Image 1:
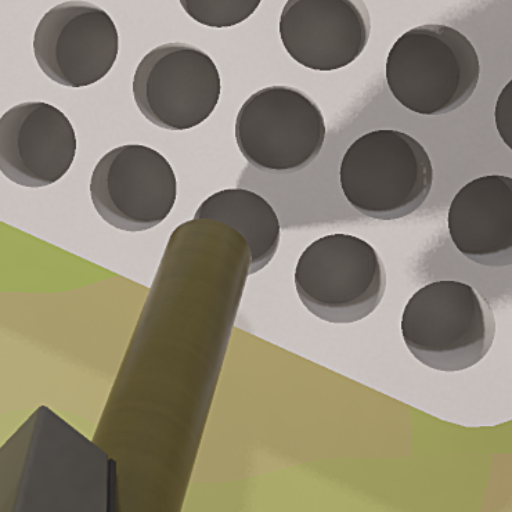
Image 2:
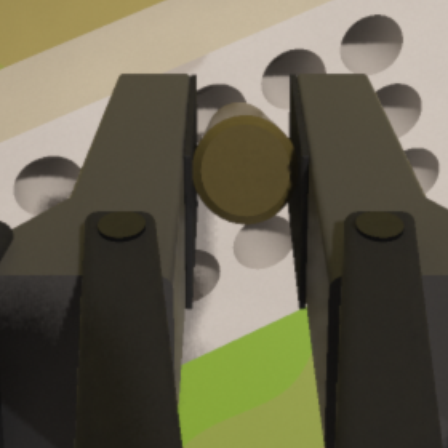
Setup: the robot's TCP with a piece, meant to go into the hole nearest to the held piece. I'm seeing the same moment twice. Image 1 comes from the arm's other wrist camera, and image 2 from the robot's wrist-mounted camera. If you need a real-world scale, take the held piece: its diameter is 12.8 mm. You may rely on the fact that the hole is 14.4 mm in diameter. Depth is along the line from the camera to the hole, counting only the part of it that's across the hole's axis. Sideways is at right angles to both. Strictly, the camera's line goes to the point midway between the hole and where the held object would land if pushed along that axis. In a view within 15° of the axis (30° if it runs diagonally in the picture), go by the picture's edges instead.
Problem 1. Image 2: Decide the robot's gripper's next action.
Swing the piece's rear end 33° to the far side, pivoting on its tip. Move the piece 2.7 mm left and 2.2 mm to the far side. Then guide it straight in.
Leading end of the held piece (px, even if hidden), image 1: (210,248)
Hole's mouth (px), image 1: (235,232)
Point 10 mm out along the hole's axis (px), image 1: (233,238)
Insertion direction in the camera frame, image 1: [0.15, 0.00, 0.99]
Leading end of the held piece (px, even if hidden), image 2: (239,135)
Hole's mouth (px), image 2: (214,114)
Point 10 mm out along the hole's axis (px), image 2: (226,140)
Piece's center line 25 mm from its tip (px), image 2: (240,143)
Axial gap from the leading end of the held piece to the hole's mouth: 13.4 mm
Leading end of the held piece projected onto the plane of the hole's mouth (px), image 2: (221,100)
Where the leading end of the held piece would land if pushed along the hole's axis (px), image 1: (215,239)
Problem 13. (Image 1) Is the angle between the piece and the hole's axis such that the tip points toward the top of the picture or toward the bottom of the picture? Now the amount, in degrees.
32° up
